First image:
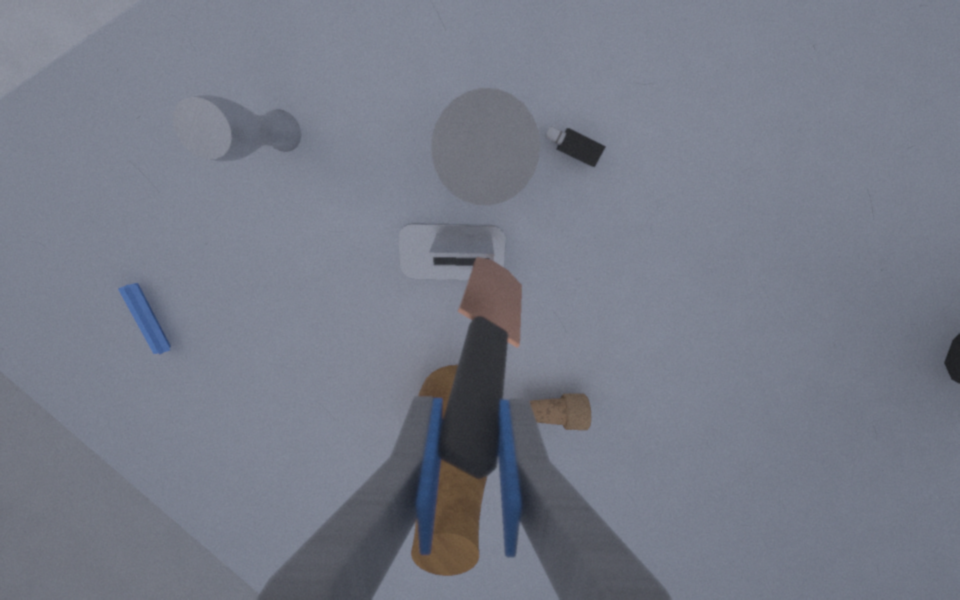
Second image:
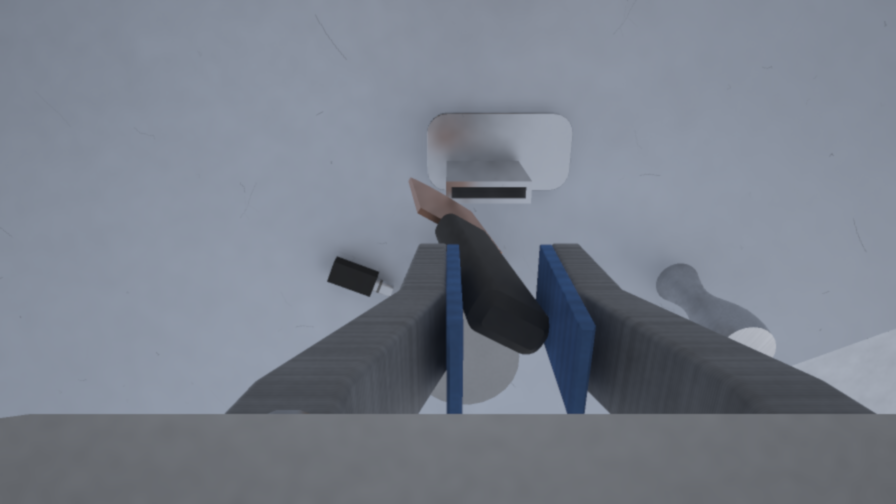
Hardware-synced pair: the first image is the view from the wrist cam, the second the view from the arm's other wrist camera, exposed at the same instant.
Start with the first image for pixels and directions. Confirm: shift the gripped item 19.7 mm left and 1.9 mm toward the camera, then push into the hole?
Not yet. Tilt the gripped item's tail end 7° right and 4° toward the camera, pivoting on its tip. Twist it 31° counterclockwise, as seen from its tail end. Then make that move, and guide it straight in.
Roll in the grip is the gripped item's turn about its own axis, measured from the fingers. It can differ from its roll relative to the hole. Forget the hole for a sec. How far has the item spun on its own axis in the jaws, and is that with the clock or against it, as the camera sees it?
31 degrees with the clock
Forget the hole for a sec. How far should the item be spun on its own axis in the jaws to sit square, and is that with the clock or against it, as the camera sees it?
31 degrees against the clock
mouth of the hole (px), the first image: (461, 261)
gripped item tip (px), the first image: (500, 265)
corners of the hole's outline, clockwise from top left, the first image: (433, 256), (489, 257), (489, 266), (433, 265)
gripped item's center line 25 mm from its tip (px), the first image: (496, 287)
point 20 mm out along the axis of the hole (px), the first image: (459, 275)
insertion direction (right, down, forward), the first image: [0.02, -0.40, 0.92]
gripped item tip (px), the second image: (438, 192)
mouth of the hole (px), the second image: (488, 192)
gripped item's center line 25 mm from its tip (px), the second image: (446, 206)
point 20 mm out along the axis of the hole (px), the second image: (493, 207)
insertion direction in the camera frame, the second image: [0.00, -0.37, 0.93]
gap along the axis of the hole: 3.0 mm
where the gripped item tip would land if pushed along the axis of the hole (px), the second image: (438, 190)
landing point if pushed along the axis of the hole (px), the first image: (499, 263)
